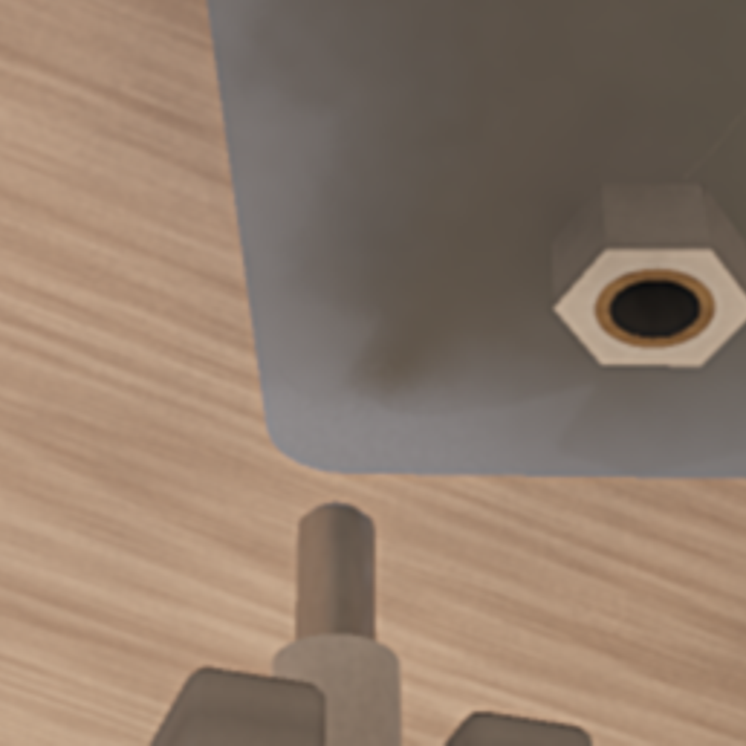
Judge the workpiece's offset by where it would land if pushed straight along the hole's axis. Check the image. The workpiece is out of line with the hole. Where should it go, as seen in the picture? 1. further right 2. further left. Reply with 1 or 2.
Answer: 1
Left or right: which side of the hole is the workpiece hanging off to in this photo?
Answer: left
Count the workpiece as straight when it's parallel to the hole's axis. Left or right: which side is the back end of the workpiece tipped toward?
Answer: Right
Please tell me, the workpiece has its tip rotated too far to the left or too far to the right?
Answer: Too far to the left.
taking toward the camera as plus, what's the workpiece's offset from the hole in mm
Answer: -19 mm
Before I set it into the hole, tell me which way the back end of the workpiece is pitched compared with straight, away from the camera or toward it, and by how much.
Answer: Away from the camera by 3.5°
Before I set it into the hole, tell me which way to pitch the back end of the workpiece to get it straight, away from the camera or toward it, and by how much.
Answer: Toward the camera by 3.5°
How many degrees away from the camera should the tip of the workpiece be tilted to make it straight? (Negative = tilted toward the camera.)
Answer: 3.5°
